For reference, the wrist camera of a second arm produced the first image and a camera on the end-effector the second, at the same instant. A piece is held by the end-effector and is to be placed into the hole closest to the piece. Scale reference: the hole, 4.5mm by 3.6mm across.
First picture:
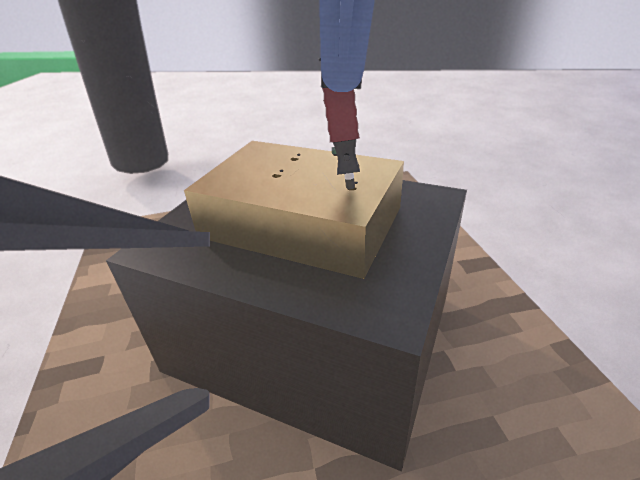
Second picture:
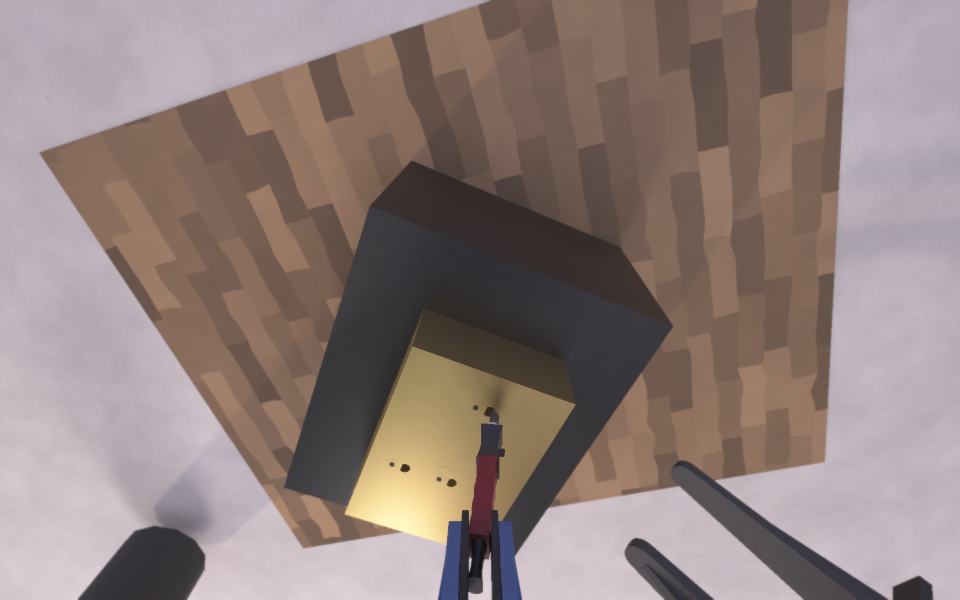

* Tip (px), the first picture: [350, 187]
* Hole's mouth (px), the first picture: [351, 188]
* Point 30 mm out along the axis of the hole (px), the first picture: [351, 123]
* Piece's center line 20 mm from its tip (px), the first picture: [345, 144]
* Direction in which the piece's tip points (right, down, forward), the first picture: [0.15, 0.84, 0.53]
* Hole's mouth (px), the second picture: [488, 411]
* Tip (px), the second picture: [493, 416]
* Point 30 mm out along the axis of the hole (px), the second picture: [487, 477]
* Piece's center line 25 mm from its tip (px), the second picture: [487, 475]
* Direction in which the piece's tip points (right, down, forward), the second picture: [0.11, -0.53, 0.84]
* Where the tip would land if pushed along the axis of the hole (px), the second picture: [493, 413]
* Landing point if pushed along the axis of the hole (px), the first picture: [350, 190]
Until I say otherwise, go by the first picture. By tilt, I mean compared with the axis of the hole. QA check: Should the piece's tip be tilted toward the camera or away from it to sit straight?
The tip should be tilted 4.1° away from the camera.
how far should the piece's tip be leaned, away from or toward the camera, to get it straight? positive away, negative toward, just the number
+4.1°
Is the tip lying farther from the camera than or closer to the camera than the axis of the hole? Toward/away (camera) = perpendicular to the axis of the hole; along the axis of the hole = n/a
Closer
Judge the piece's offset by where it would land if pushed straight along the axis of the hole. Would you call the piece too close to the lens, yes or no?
Yes
